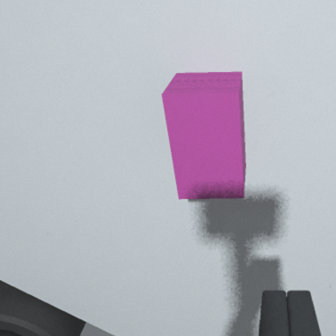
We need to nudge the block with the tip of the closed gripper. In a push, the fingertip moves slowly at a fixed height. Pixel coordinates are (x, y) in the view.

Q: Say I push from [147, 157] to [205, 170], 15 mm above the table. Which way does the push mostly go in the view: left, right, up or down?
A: right

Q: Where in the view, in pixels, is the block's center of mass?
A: [210, 135]

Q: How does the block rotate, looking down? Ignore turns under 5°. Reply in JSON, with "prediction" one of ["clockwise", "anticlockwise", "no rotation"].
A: {"prediction": "anticlockwise"}
